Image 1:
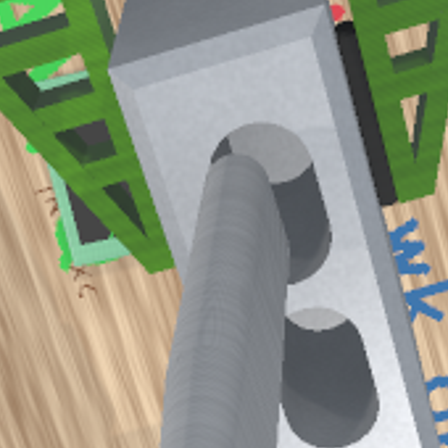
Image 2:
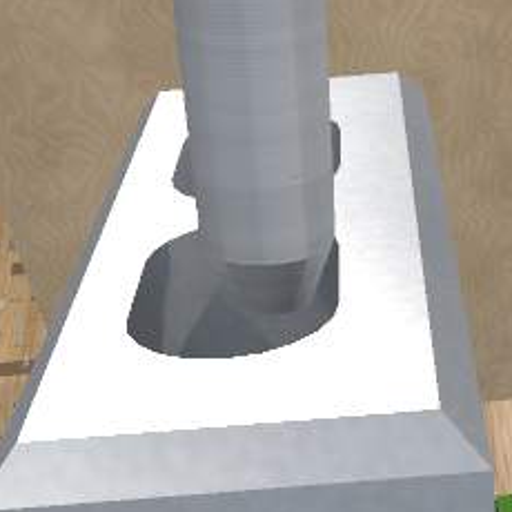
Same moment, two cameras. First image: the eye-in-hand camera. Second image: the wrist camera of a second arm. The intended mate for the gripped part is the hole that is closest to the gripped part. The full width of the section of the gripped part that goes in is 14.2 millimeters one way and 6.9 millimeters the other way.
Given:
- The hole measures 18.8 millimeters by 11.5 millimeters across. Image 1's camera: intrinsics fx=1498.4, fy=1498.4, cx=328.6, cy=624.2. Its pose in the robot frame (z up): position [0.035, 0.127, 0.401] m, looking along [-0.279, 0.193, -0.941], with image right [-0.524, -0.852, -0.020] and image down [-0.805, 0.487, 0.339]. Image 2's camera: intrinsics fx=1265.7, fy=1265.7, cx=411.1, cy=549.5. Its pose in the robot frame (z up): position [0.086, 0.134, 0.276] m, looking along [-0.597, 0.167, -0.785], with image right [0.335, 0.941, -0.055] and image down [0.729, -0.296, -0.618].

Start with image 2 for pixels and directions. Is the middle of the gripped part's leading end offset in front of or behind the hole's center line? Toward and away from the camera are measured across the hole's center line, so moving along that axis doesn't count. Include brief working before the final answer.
Image 2: leading end at (275, 281), hole at (237, 281)
Image 1: leading end at (249, 204), hole at (271, 206)
Let g be the gap along the axis, d the offset away from image 2's camera, and s the offset to the right in image 2
s ≈ 2.1 mm
In image 2 it looks -0.3 mm out along the axis: 0.92 g + 0.39 d - 0.01 s = -0.3
In image 1 it looks -0.4 mm out along the axis: 0.34 g + 0.89 d + 0.32 s = -0.4
Solving: g = 0.2 mm, d = -1.3 mm
Answer: In front
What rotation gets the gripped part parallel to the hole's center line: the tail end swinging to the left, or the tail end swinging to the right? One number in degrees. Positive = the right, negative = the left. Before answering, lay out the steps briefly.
Leading end at (275, 281)
10 mm back along its center line: (261, 97)
If it were straight, that would be at (250, 98)
The difference has a component of 10.7 px to the right
At about 19.75 px/mm, that's 10.7 / 19.75 = 0.5 mm
Its tail end leans asin(0.5 / 10) = 3° that way, so its leading end points to the left
Answer: -3
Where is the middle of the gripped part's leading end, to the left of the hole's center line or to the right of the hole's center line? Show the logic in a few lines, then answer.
Leading end at (275, 281), hole at (237, 281)
Gap along the axis ≈ 0.3 mm
Pushed straight in, it lands at (276, 286)
Its miss has a component of 37.6 px to the right
Scale that way ≈ 17.98 px/mm
Offset = 37.6 / 17.98 = 2.1 mm
Answer: Right
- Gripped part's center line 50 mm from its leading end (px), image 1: (221, 420)
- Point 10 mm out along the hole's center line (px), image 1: (273, 239)
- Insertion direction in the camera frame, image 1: [-0.05, -0.58, 0.82]
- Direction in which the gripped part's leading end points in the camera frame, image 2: [0.01, 0.81, 0.59]
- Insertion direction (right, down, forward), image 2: [0.07, 0.81, 0.58]
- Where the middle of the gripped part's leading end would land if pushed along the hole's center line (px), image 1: (249, 203)
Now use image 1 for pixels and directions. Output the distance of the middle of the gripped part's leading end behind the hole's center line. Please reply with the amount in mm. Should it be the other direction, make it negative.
-0.4
